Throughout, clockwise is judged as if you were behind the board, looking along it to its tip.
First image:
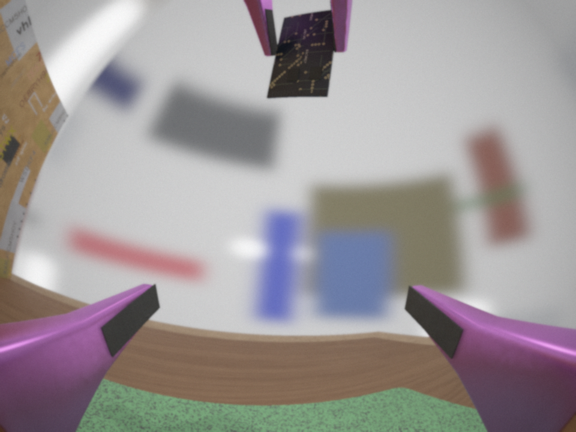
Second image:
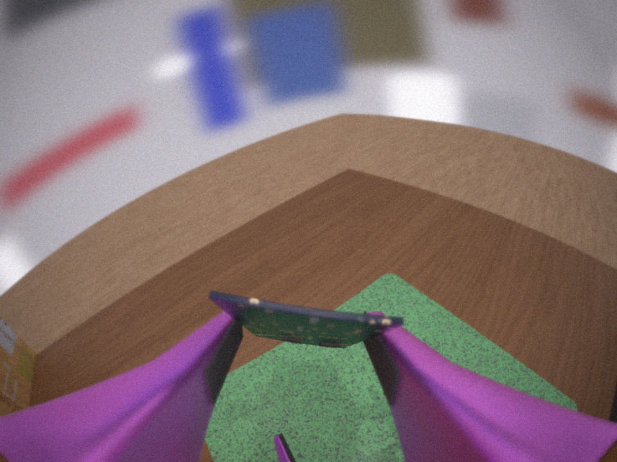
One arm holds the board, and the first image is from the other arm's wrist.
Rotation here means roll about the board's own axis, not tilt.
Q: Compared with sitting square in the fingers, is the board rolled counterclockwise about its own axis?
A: No
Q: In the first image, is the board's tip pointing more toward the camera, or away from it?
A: Toward
